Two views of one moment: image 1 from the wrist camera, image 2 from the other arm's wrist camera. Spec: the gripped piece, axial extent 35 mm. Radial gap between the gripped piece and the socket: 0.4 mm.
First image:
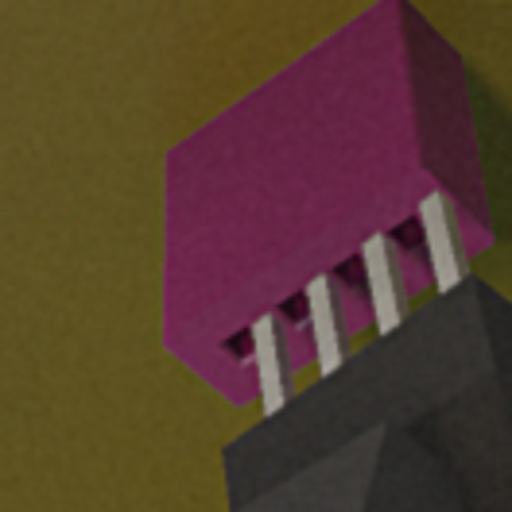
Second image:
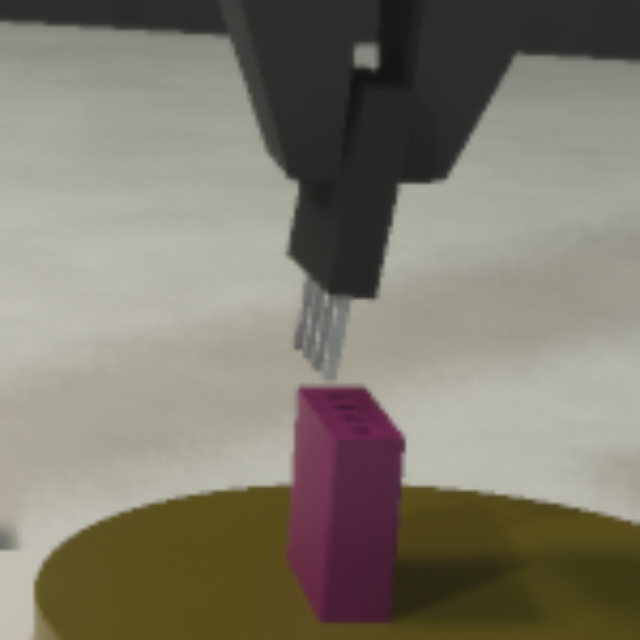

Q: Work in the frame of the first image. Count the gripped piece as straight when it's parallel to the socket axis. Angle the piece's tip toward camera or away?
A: away
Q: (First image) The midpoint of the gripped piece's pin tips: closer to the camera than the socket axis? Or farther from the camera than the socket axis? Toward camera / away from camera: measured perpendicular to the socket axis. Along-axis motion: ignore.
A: Closer
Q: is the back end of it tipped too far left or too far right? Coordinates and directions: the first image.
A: right
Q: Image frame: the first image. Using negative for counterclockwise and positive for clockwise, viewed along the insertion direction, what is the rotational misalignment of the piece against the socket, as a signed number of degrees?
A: -3°
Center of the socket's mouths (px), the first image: (326, 291)
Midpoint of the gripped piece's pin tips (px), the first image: (350, 264)
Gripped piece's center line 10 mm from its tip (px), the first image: (371, 370)
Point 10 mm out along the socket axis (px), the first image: (333, 385)
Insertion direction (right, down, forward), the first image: [-0.09, -0.63, 0.77]
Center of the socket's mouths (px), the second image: (349, 411)
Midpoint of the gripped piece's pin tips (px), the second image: (312, 363)
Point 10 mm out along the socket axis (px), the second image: (355, 331)
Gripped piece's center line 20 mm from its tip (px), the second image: (344, 203)
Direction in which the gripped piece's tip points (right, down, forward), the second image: [-0.15, 0.94, 0.31]
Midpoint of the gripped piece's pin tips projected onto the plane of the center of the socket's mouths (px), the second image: (310, 400)
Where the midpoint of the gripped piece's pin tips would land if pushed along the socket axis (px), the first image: (346, 222)
